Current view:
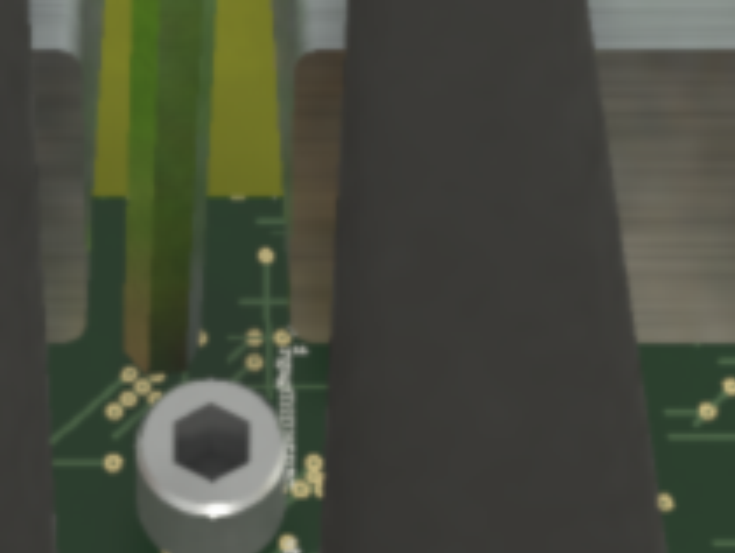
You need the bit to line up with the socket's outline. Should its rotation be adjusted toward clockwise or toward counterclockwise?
It should be adjusted toward counterclockwise.

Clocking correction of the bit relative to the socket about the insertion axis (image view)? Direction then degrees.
CCW 21 deg

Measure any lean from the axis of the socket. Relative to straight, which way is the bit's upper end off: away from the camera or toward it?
Its upper end is off away from the camera.

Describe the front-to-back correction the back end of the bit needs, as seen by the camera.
Leaning toward the camera

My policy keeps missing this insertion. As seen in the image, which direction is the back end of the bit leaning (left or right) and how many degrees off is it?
Right, 2 degrees

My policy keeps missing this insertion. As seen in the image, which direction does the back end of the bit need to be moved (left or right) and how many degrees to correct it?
Left, 2 degrees

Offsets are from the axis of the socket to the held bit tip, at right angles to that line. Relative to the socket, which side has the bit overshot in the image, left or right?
Left

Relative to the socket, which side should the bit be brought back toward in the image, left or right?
Right
